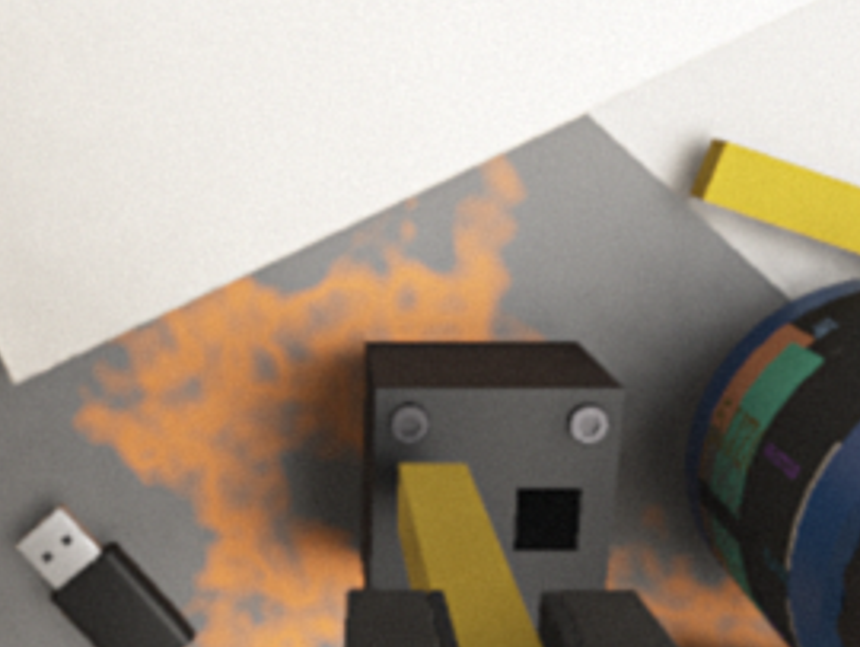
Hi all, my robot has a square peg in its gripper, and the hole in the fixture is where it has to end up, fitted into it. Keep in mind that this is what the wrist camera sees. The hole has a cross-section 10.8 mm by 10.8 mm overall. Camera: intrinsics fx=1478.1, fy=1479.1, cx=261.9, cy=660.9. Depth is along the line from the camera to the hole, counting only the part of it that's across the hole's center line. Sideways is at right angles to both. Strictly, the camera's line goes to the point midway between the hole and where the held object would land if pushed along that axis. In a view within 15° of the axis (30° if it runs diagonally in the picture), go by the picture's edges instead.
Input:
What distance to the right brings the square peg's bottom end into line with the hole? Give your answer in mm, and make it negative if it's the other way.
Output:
15.4
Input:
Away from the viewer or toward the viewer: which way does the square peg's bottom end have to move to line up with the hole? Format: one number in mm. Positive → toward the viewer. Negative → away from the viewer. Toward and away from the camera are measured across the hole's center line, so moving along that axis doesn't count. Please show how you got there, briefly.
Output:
Tip at (431, 495), hole at (547, 519)
Gap along the axis ≈ 12.1 mm
Pushed straight in, it lands at (425, 475)
Its miss has a component of 89.5 px toward the viewer
Scale that way ≈ 5.79 px/mm
Offset = 89.5 / 5.79 = 15.5 mm
=> -15.5
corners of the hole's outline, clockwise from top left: (516, 488), (582, 488), (577, 550), (512, 550)
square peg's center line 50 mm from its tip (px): (465, 605)
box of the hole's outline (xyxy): [512, 488, 582, 550]
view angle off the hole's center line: 19 degrees
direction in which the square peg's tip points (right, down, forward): [0.02, -0.38, 0.92]
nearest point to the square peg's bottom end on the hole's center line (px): (559, 541)
